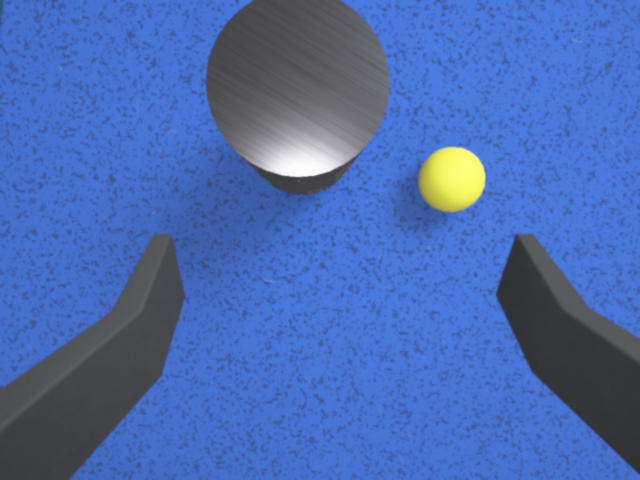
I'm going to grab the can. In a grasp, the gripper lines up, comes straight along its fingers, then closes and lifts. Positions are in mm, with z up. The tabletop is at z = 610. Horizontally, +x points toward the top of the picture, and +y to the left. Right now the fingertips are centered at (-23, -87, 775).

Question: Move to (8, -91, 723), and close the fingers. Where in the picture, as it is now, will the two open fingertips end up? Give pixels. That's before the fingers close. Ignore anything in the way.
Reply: (226, 170) and (458, 171)

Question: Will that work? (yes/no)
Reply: no
